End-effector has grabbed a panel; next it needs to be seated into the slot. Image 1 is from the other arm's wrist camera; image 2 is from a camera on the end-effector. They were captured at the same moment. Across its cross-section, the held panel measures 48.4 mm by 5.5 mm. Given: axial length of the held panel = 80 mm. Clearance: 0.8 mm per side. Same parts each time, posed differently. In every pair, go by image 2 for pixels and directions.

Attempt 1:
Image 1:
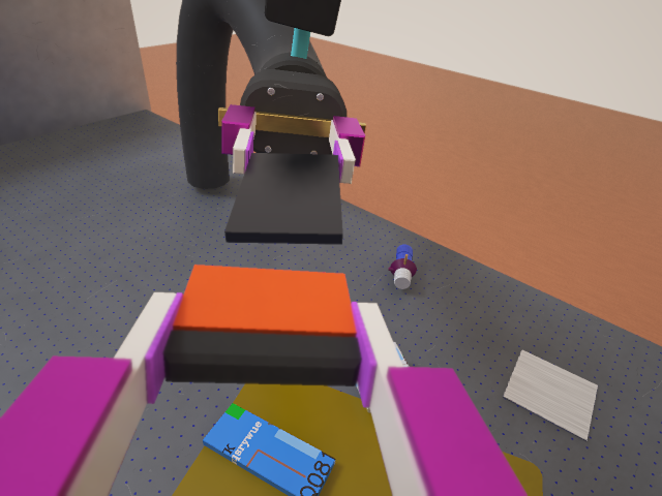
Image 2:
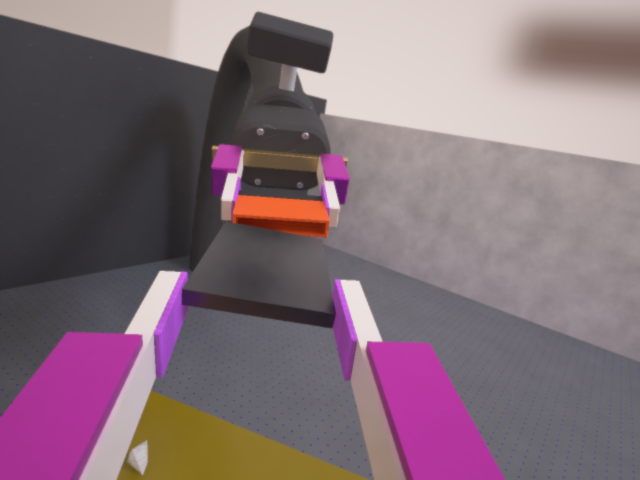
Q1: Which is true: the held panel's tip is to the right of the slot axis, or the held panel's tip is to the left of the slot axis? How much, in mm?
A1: Left, 4.0 mm
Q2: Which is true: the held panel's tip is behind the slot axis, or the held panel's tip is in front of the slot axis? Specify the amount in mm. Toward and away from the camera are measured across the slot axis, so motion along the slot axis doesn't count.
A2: In front, 5.0 mm
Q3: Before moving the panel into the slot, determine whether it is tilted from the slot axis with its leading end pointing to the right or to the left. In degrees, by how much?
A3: Right, 3°
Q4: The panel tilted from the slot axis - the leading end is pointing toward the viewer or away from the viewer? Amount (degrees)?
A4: Away, 6°
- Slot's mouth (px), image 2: (281, 226)

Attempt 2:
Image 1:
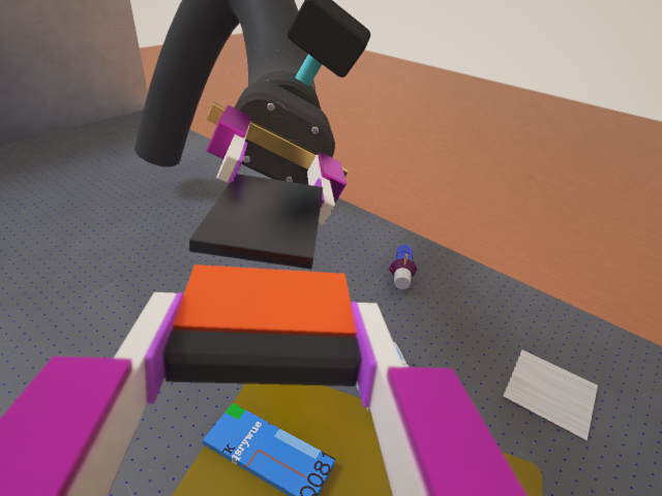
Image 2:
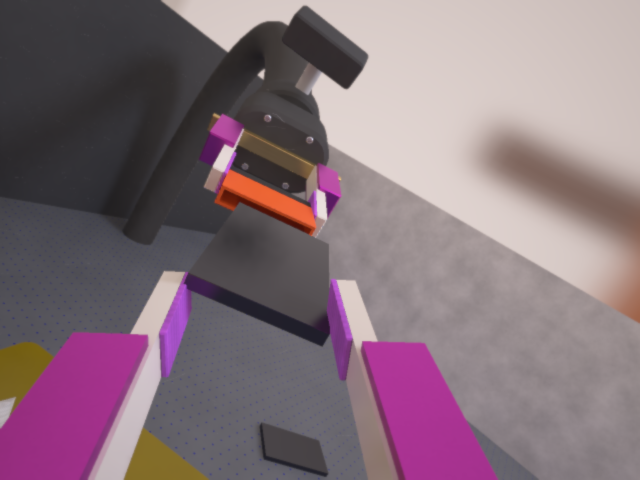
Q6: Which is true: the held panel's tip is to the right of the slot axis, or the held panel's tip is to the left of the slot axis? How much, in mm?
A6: Right, 8.3 mm
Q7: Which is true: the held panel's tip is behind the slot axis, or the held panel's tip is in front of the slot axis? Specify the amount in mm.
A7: Behind, 1.5 mm
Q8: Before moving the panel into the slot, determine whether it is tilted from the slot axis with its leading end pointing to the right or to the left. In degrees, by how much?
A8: Right, 7°
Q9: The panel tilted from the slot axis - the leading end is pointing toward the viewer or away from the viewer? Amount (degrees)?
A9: Away, 2°
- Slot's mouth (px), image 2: (266, 215)

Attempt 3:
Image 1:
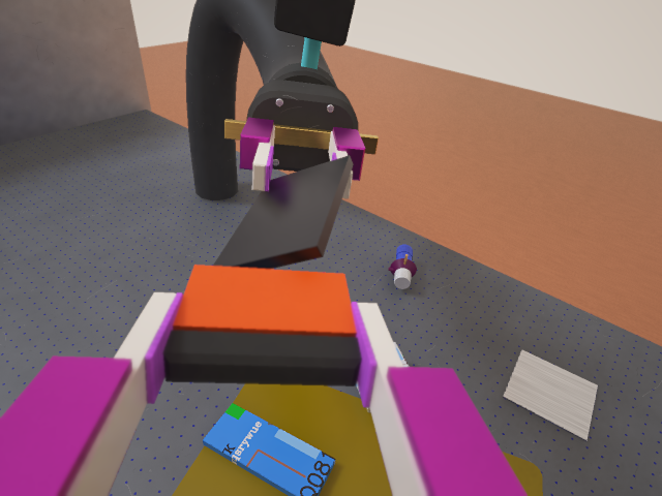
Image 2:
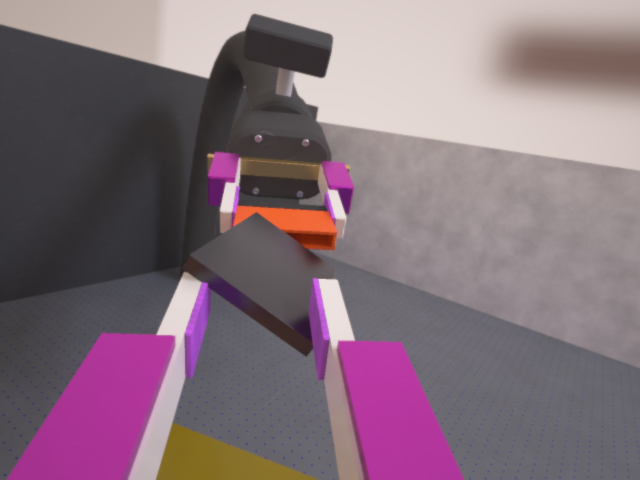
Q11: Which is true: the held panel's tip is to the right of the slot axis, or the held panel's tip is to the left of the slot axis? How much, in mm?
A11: Right, 3.3 mm
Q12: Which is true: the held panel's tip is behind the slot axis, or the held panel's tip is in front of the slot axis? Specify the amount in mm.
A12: In front, 0.2 mm
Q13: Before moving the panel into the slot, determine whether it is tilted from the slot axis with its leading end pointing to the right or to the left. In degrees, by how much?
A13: Right, 12°
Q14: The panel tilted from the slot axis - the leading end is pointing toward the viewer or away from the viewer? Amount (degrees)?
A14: Away, 11°
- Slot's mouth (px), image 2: (285, 238)
